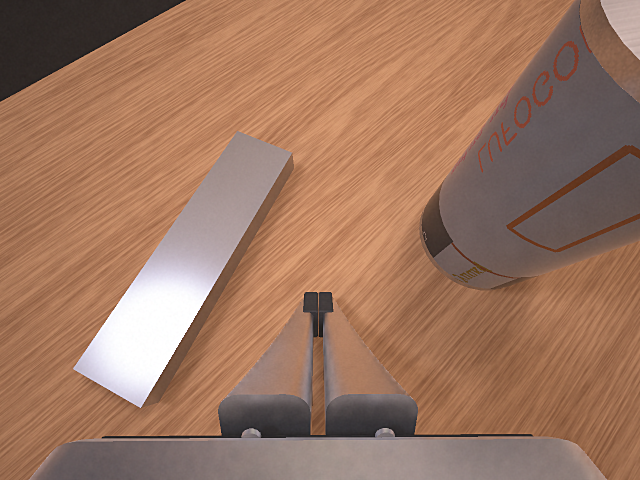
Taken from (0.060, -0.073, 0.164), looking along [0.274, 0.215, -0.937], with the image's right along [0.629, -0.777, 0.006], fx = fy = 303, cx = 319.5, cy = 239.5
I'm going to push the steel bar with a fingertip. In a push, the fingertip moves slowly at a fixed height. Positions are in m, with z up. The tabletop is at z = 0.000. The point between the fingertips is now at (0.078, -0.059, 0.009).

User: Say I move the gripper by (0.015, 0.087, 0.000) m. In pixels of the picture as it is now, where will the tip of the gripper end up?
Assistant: (218, 187)

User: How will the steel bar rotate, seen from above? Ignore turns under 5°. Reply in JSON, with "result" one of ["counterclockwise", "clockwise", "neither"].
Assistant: {"result": "counterclockwise"}

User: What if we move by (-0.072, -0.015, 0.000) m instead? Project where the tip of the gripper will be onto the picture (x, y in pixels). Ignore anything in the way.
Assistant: (239, 459)
